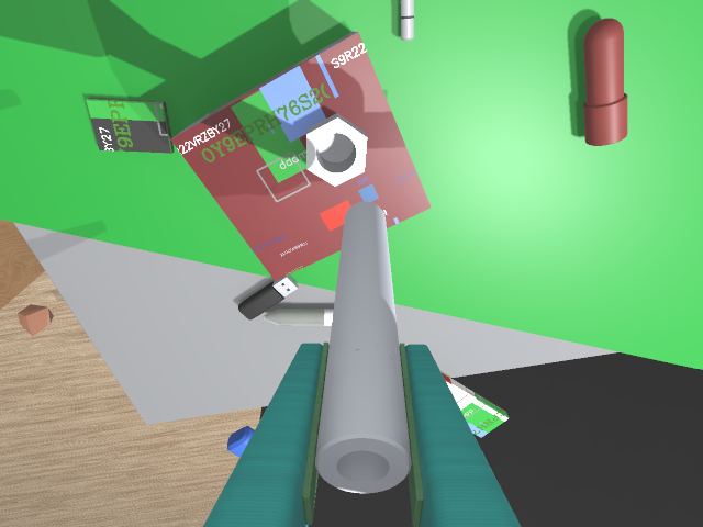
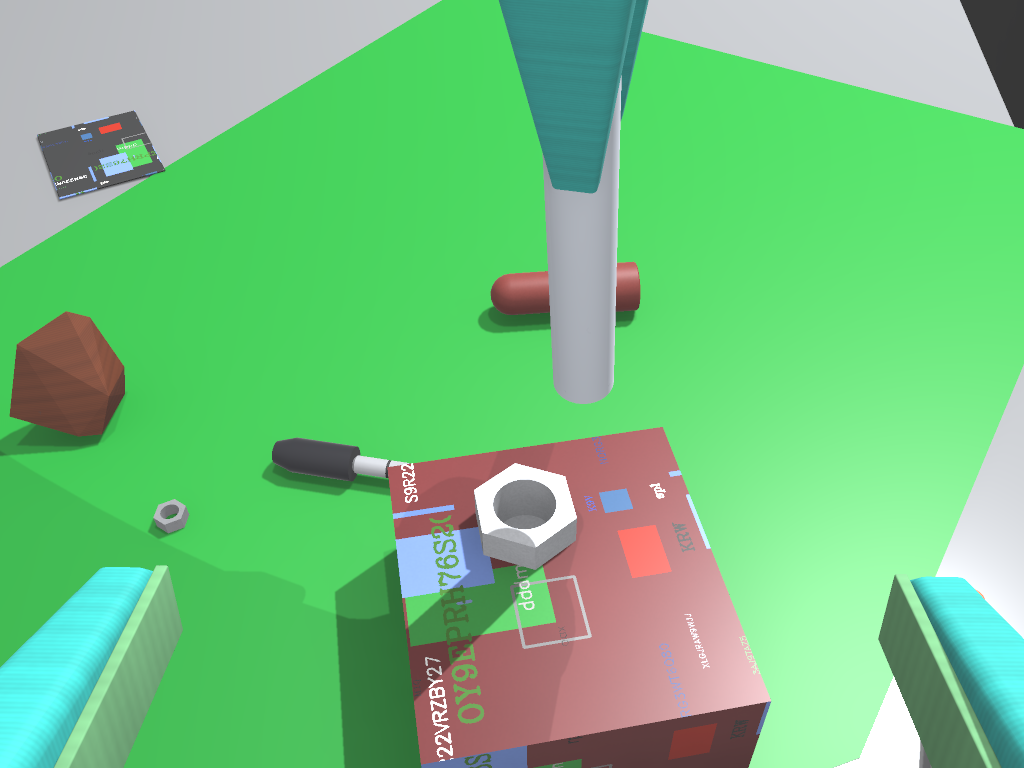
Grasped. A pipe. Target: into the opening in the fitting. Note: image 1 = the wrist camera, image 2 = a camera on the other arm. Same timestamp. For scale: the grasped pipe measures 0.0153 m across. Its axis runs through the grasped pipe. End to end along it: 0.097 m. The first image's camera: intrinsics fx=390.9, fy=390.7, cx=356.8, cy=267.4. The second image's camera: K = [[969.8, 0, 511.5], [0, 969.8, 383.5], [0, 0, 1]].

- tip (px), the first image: [365, 220]
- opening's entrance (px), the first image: [336, 153]
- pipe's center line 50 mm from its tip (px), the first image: [364, 297]
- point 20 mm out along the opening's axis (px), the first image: [338, 166]
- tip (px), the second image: [583, 380]
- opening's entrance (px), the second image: [524, 503]
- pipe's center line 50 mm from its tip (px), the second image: [581, 229]
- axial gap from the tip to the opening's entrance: 43.4 mm
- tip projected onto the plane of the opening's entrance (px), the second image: [578, 489]
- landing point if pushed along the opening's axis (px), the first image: [356, 182]
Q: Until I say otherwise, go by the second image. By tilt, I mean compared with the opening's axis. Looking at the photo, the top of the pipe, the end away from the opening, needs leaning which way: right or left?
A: right
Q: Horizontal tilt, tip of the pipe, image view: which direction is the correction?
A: Left
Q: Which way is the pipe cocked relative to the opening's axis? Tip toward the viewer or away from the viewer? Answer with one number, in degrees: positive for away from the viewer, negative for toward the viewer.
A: 5
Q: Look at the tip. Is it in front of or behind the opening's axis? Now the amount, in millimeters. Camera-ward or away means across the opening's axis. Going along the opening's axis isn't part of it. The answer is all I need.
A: behind, 5.5 mm
